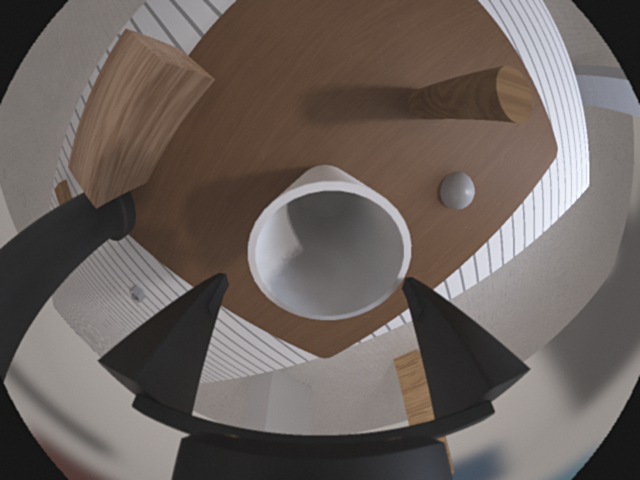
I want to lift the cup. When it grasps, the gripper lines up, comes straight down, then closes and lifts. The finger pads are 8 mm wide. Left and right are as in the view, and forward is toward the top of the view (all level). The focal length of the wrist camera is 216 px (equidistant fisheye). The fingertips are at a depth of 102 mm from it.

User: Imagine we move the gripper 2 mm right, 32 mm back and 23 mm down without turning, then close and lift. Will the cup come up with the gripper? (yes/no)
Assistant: no
